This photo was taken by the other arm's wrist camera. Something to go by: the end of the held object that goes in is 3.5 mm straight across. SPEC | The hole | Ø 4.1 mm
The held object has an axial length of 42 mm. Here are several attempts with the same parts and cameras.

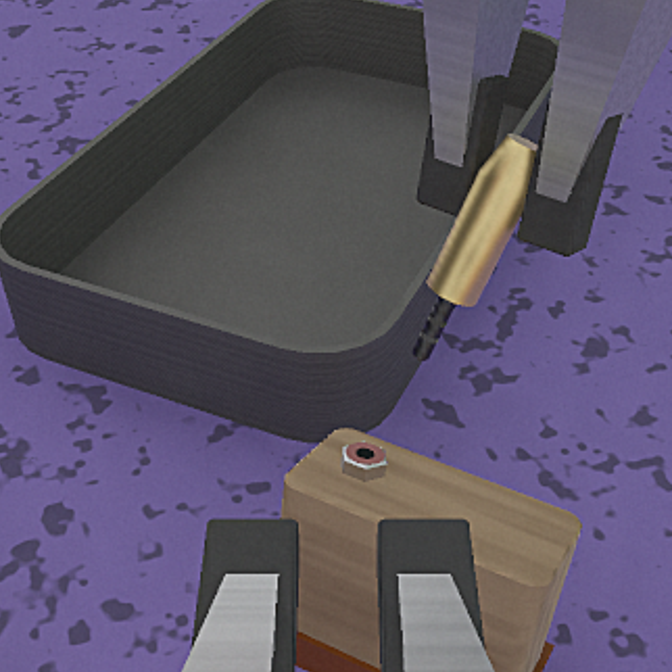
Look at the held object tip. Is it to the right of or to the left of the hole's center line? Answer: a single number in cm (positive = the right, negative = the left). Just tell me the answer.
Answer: +0.71
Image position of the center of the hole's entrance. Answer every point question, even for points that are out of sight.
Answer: (365, 453)
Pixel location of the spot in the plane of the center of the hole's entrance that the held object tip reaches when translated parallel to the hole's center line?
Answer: (397, 475)
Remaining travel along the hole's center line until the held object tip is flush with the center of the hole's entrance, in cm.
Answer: 2.67 cm

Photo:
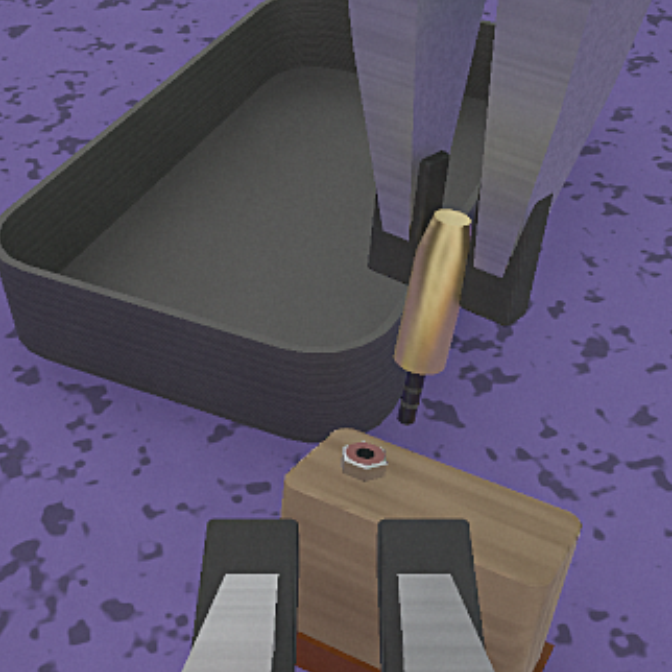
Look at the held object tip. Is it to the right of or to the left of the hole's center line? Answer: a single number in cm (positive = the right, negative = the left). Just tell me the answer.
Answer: +0.68
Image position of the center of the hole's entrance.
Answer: (365, 453)
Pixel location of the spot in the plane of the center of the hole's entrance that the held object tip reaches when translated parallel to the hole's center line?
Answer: (395, 474)
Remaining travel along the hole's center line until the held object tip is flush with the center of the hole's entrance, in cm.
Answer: 1.24 cm

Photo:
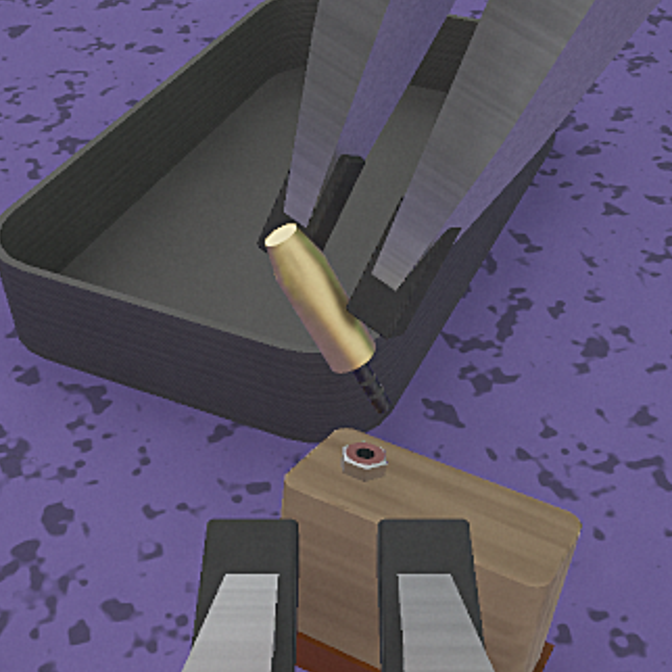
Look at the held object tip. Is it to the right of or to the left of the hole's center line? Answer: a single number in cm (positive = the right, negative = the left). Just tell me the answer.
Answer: +0.24
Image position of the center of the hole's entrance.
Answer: (365, 453)
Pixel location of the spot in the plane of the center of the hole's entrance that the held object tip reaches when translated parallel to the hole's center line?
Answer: (376, 454)
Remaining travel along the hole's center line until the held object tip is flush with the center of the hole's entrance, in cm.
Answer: 1.10 cm

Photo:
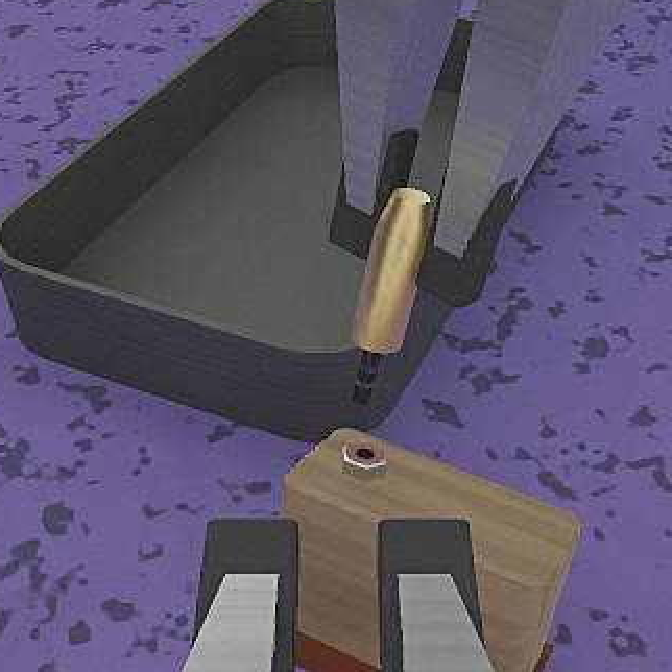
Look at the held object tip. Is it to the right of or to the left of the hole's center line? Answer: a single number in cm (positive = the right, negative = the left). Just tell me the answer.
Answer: -0.26
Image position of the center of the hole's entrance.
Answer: (365, 453)
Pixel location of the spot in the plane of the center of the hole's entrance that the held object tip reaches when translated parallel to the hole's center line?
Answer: (350, 463)
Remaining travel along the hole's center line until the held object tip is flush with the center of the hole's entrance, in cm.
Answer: 1.45 cm

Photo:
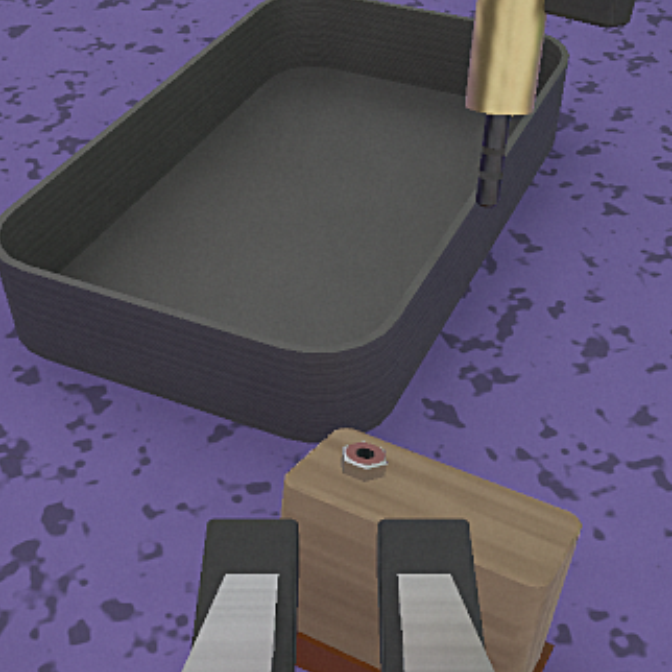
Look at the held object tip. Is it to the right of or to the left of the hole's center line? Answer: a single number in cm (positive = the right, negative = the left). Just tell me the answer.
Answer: +1.28
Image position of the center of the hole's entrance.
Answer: (365, 453)
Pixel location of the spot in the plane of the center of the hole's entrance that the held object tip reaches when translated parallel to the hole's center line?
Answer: (417, 534)
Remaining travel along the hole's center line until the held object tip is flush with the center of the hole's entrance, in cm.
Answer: 6.28 cm

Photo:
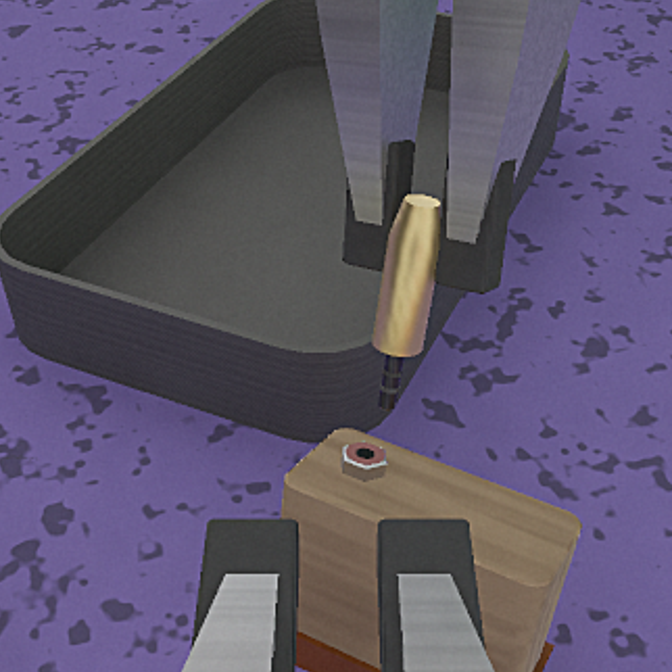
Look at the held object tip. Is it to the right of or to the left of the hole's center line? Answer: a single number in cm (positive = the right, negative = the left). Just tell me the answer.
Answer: +0.27
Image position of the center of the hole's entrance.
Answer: (365, 453)
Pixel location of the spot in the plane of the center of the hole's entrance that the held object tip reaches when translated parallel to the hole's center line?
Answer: (377, 456)
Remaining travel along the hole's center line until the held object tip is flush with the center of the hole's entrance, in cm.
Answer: 1.17 cm

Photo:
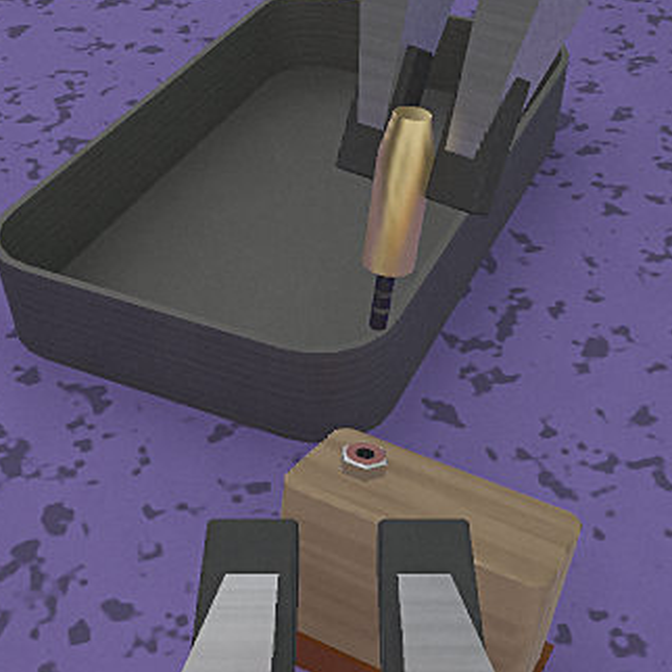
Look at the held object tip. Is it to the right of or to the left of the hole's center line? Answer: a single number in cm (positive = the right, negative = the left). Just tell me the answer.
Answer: -0.16
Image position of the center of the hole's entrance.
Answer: (365, 453)
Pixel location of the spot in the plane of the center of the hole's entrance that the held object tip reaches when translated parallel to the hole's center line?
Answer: (359, 442)
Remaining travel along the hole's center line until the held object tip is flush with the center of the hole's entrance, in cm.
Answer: 2.65 cm

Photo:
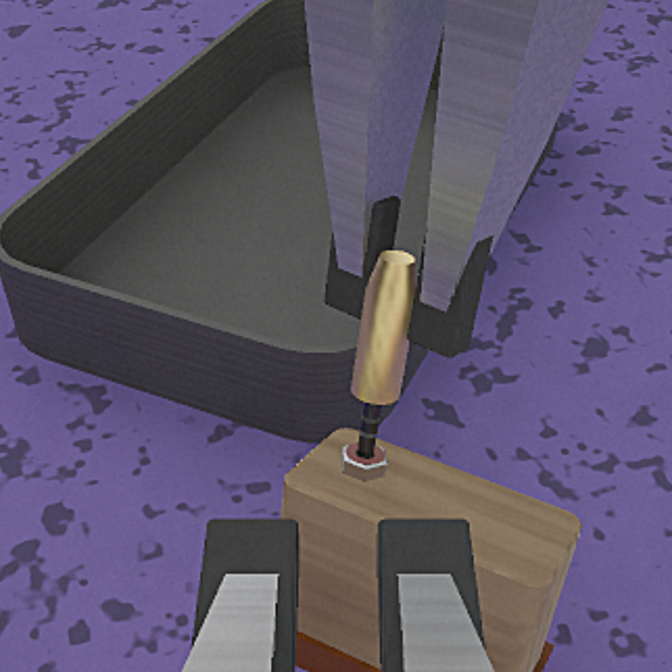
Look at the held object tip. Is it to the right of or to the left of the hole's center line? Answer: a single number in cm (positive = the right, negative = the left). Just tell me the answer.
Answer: 0.00
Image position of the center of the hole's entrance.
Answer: (365, 453)
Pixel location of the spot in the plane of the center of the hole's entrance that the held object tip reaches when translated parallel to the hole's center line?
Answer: (365, 453)
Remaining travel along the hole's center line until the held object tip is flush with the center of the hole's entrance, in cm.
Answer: 0.06 cm
